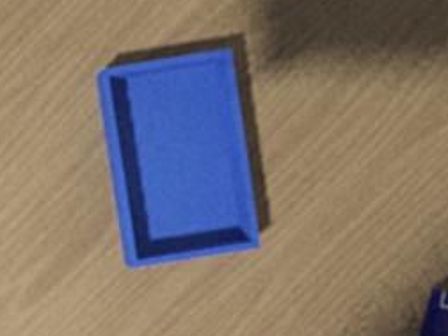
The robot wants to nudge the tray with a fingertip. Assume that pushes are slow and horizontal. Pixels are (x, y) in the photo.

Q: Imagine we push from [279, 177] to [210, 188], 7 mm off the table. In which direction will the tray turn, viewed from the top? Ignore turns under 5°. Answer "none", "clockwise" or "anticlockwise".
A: clockwise
